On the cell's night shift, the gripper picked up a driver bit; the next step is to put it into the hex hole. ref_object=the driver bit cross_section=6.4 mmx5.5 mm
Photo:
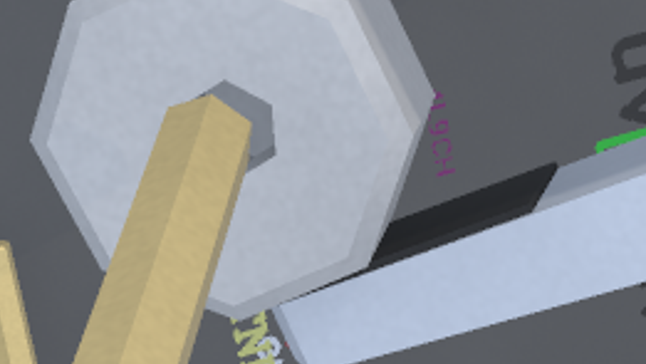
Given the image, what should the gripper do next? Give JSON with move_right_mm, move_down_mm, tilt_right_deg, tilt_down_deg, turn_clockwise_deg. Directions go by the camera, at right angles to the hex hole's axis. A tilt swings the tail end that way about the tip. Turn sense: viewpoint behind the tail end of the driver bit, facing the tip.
{"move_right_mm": 0.0, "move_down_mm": 1.2, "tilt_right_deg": 0, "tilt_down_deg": -18, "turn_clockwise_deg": -13}
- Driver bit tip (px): (209, 132)
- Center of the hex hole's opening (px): (229, 130)
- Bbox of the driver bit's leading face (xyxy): [166, 93, 252, 171]
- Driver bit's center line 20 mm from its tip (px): (152, 301)
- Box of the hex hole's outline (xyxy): [183, 82, 275, 177]
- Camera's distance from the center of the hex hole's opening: 15.7 cm
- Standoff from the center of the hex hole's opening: 6 mm
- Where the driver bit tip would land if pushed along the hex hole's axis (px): (227, 113)
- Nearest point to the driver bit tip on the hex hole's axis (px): (211, 150)
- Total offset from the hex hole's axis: 1 mm
